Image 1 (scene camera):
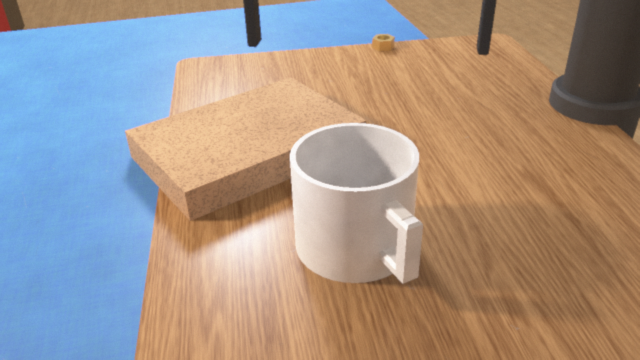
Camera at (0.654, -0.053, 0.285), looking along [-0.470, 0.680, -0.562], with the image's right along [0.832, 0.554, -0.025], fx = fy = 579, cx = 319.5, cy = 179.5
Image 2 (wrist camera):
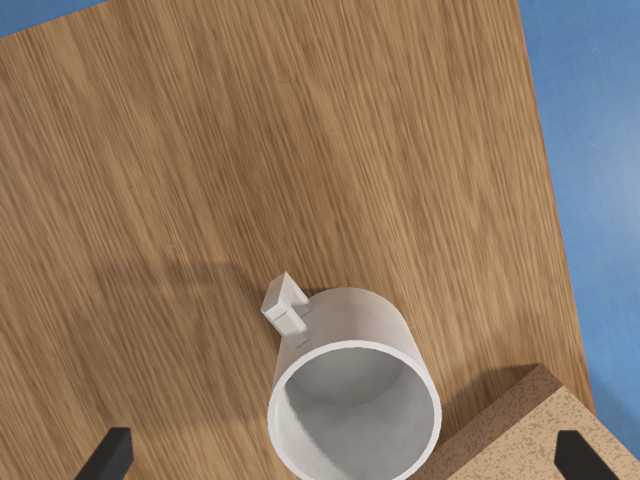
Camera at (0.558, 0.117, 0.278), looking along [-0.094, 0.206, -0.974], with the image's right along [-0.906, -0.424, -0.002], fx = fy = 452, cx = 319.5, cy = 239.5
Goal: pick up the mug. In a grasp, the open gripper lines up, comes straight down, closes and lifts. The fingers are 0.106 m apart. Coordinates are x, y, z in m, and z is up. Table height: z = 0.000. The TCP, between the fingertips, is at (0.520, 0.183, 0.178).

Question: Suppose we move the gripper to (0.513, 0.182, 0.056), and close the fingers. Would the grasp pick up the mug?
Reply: No

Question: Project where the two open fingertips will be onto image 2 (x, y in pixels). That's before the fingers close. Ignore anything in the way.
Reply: (243, 289) and (447, 290)

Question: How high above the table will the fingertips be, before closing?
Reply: 0.056 m

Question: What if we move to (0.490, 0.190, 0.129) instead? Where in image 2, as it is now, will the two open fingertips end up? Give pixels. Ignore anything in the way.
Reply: (259, 398) and (546, 400)

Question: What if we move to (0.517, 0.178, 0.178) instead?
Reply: (151, 431) and (573, 434)
